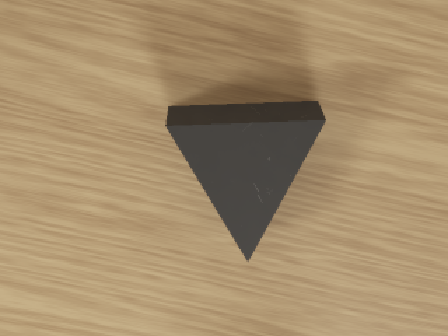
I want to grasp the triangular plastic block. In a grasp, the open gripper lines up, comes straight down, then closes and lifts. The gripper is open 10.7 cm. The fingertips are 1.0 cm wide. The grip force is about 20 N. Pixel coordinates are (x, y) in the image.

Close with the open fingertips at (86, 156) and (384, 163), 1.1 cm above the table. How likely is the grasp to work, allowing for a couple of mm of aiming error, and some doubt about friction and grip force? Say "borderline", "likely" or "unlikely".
borderline
